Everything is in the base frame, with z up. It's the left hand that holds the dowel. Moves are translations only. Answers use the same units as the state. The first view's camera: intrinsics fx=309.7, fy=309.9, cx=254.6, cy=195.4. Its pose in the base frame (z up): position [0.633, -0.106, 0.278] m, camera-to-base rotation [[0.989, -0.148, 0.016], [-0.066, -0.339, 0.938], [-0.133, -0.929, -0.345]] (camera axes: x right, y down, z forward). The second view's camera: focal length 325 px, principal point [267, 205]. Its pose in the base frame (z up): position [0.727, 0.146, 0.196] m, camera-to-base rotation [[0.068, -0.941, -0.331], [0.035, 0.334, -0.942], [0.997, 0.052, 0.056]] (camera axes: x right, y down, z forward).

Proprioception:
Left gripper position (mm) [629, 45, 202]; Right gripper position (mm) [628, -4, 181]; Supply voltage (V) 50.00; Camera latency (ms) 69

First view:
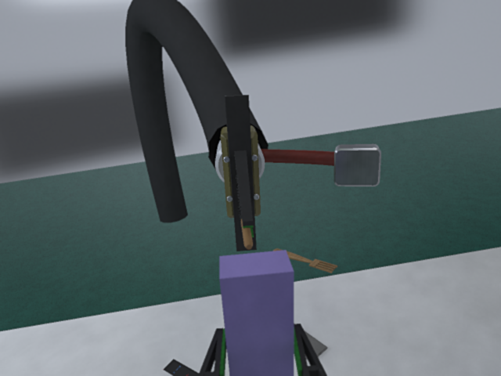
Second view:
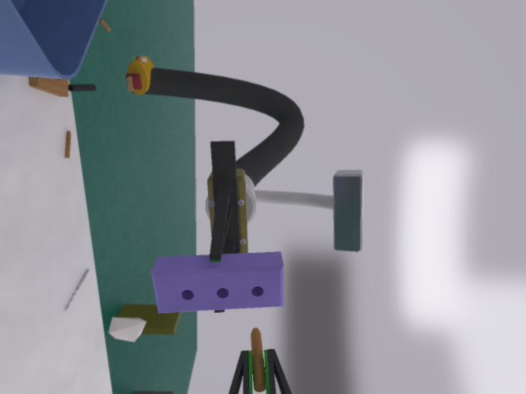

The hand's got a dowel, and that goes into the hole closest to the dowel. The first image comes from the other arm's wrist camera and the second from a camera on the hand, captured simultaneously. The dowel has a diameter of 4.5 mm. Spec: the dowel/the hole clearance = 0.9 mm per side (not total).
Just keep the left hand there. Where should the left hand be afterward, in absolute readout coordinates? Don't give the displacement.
[629, 45, 202]
